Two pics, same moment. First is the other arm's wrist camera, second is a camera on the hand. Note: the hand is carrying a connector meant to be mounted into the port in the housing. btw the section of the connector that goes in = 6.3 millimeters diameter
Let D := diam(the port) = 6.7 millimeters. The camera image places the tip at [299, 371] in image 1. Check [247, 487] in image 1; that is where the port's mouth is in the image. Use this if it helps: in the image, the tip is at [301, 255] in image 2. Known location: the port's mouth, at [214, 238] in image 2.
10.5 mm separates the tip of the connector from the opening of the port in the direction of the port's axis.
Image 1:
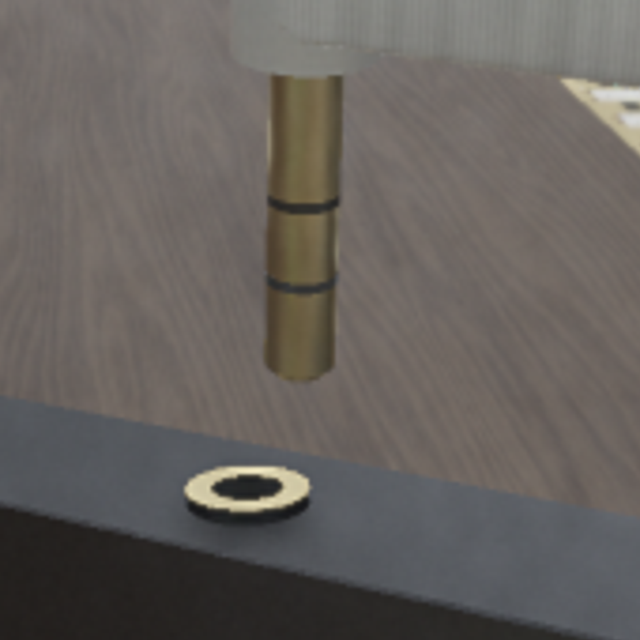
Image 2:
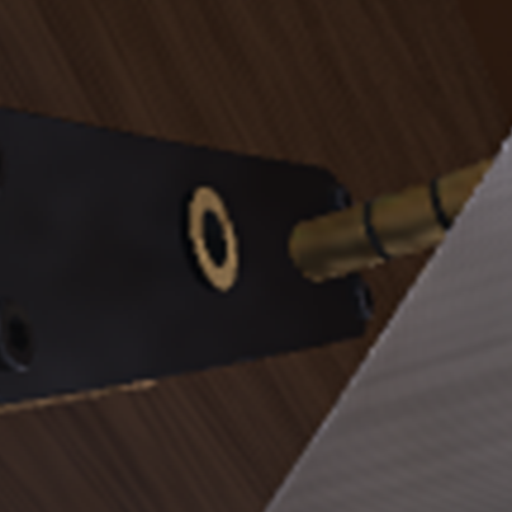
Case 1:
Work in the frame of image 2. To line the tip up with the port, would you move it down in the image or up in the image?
Up

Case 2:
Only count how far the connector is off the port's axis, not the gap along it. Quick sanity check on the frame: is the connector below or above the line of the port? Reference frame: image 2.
Below

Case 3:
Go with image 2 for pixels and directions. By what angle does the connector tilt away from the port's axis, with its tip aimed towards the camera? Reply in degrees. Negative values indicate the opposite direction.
-6

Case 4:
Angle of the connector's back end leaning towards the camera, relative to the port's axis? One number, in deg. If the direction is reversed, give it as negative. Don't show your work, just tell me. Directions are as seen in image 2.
6

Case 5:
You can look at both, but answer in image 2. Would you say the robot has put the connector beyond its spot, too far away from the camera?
No

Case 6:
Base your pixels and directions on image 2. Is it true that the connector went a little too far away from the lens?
No
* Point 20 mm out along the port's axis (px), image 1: [240, 275]
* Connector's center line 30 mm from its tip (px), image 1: [307, 51]
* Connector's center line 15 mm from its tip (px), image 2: [430, 213]
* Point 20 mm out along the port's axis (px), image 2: [389, 204]
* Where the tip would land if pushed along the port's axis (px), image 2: [208, 271]
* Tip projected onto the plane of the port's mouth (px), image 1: [302, 481]

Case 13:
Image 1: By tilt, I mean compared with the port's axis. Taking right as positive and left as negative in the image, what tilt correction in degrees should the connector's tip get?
2°
